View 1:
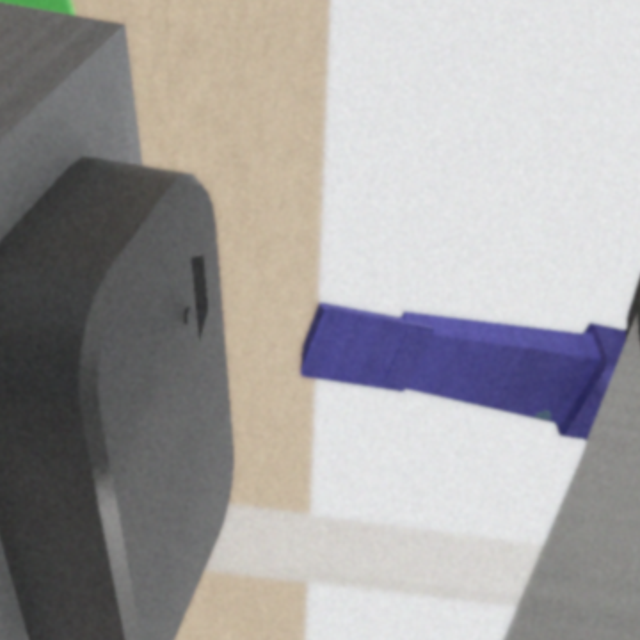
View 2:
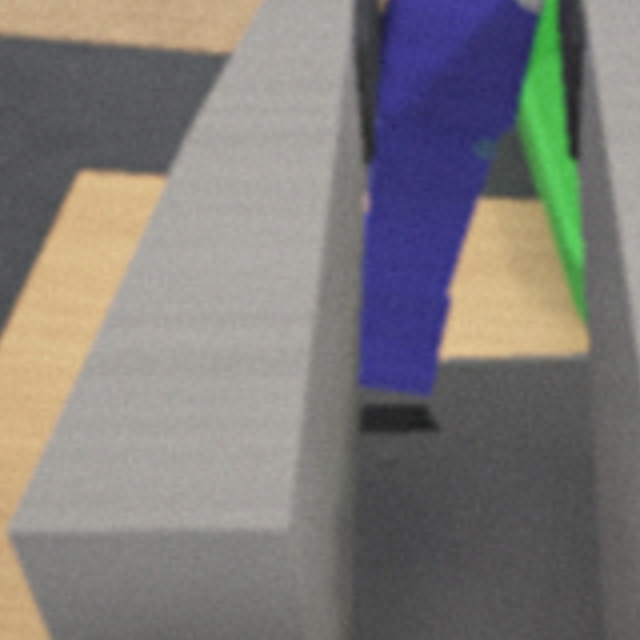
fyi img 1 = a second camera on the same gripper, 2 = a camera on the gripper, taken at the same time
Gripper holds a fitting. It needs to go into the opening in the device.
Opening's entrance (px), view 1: x=200, y=291
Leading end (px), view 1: x=310, y=333
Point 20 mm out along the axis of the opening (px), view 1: x=379, y=318
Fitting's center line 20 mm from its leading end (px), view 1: x=475, y=362
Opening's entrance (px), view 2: x=392, y=418
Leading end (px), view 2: x=381, y=379
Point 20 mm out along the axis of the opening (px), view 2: x=368, y=311
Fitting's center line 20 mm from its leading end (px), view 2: x=415, y=222
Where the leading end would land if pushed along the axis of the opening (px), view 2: x=397, y=447
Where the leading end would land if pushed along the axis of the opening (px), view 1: x=190, y=315

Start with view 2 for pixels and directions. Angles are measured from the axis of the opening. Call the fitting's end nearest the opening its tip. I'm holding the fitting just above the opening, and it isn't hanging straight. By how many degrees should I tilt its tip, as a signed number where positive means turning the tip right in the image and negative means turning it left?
20.3°

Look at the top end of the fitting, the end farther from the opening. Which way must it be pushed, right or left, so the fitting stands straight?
Left

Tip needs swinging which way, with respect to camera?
Away from the camera.

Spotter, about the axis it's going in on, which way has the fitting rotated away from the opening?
Counterclockwise

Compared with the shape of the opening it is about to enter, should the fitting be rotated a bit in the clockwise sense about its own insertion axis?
Yes

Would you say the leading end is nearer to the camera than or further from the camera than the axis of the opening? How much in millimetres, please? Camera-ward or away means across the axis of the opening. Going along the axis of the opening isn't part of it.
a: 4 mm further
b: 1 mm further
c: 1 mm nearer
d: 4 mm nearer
d

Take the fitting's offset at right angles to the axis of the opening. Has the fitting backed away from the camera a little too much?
No

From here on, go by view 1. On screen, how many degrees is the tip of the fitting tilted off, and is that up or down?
2.0°, up

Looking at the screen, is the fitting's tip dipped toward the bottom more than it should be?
No

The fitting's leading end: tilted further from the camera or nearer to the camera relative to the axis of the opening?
Nearer

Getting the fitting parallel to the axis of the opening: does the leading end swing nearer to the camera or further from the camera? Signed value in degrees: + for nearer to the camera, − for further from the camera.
-24.7
